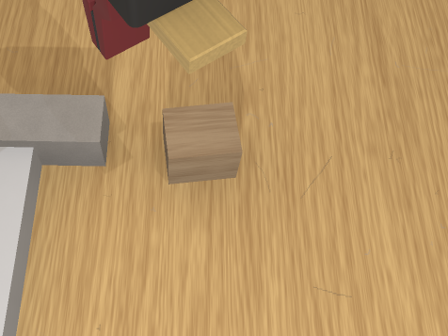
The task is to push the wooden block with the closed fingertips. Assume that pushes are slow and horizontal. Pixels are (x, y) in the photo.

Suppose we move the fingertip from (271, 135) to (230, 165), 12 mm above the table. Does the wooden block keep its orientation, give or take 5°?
No.
